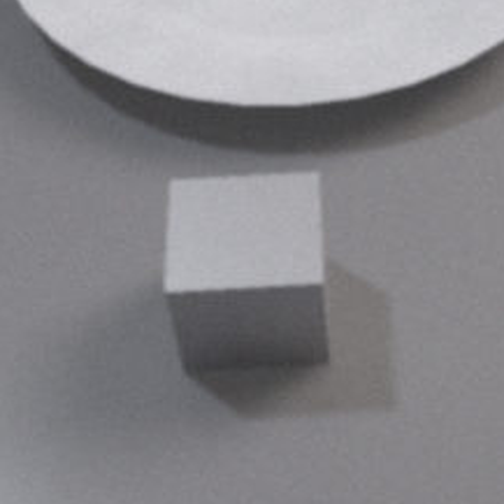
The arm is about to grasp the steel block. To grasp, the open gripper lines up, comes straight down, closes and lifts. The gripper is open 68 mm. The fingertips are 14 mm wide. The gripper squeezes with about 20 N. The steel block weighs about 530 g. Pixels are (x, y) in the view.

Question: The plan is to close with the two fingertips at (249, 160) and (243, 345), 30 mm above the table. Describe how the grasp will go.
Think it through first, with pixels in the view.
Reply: Way in: clear.
The fingers overlap it by 9 mm from their tips.
Width at the pads: 40 mm
Once gripped, the pads press on it head-on.
Weight: about 530 g
Center of mass: (250, 272), 0 mm horizontally from the middle of where it's gripped
The pads can hold that.
Answer: It's held firmly, and lifts cleanly.
